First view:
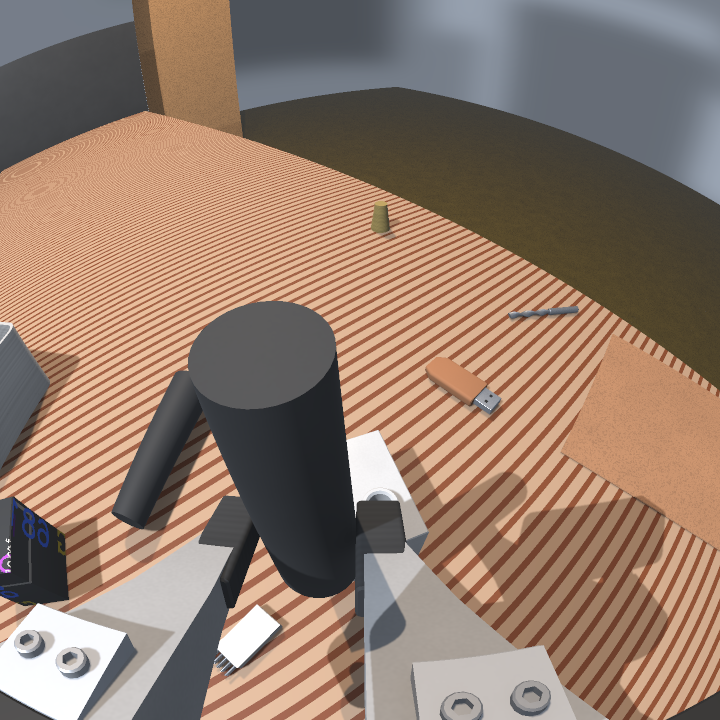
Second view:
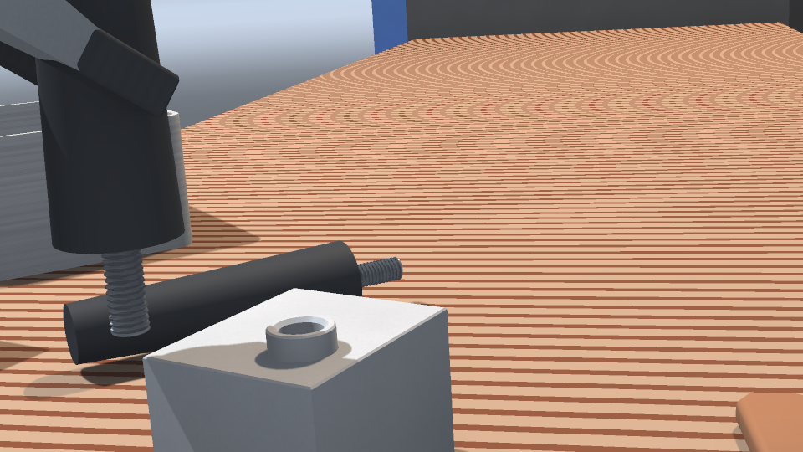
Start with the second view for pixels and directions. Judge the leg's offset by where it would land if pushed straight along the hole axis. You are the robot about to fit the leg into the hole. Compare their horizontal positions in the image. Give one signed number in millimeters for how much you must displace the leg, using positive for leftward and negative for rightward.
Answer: -33.6 mm
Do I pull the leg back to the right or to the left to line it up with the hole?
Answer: right
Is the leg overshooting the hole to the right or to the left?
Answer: left
